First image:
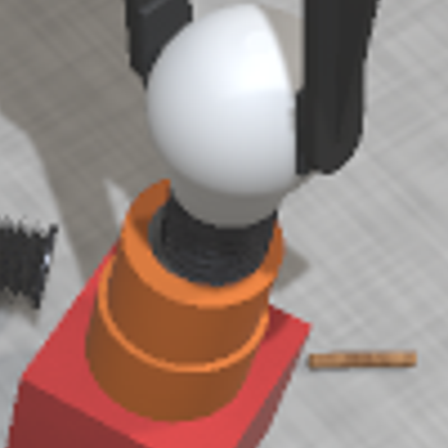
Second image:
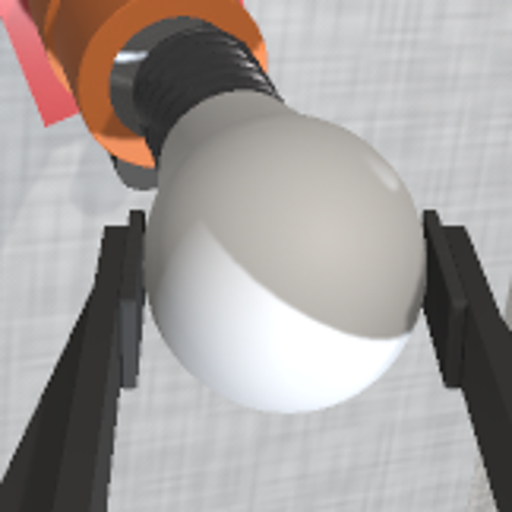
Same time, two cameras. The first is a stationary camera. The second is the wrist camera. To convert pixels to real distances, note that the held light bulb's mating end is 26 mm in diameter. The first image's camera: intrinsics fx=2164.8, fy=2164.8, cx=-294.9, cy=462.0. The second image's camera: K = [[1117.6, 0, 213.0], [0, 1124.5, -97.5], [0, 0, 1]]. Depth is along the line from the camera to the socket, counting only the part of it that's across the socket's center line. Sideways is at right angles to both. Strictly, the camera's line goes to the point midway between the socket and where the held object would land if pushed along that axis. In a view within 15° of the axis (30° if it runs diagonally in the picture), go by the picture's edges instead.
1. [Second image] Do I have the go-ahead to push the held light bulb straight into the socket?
Not yet. Tilt the held light bulb's tail end 3 deg right, pivoting on its leading end. Shift the held light bulb 3 mm left and 2 mm to the near side. Then slide it straight in.
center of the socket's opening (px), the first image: (203, 238)
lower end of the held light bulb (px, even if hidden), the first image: (213, 243)
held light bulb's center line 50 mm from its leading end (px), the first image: (242, 115)
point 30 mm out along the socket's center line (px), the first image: (227, 163)
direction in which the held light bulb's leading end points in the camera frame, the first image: [0.08, 0.47, 0.88]
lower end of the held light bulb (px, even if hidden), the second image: (194, 84)
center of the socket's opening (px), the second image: (175, 79)
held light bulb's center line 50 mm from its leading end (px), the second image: (276, 242)
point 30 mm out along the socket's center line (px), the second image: (221, 156)
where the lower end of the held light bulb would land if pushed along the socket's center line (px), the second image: (191, 79)
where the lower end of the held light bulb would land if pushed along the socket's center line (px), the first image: (211, 248)

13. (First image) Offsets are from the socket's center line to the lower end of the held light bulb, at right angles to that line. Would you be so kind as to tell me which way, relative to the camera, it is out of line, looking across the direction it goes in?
Toward the camera

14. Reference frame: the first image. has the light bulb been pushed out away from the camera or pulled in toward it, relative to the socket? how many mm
pulled in toward the camera, 2 mm
